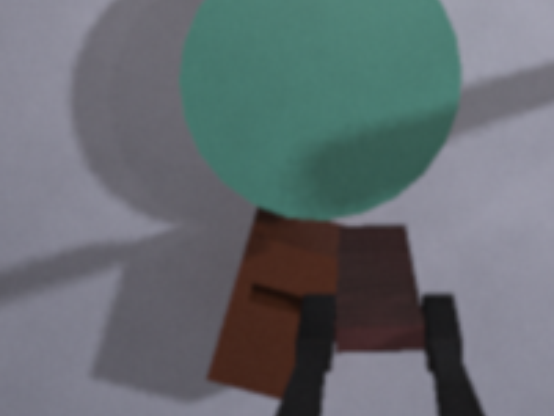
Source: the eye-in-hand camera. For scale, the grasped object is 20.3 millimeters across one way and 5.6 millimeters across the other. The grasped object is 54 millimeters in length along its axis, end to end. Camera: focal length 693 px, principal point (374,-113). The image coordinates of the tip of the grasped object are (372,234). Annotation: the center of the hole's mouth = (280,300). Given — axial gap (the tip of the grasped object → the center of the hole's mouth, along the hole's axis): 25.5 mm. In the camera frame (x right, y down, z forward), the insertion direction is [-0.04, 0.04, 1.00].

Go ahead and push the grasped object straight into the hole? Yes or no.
No. Roll the grasped object 16° clockwise, as seen from its tail end. Move the grasped object 28.2 mm to the left and 34.3 mm further from the camera. Then slide it straight in.
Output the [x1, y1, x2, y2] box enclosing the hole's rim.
[247, 282, 312, 317]
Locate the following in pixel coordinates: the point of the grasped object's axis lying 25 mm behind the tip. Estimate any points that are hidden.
(375,275)
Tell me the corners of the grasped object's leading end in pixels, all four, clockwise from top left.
(339,225), (405,224), (405,243), (338,244)
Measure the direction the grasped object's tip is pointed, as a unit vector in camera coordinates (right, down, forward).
[-0.04, 0.06, 1.00]
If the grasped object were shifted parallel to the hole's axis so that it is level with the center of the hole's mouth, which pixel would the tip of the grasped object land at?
(369,199)
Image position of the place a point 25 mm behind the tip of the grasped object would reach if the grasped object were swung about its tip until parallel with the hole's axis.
(376,277)
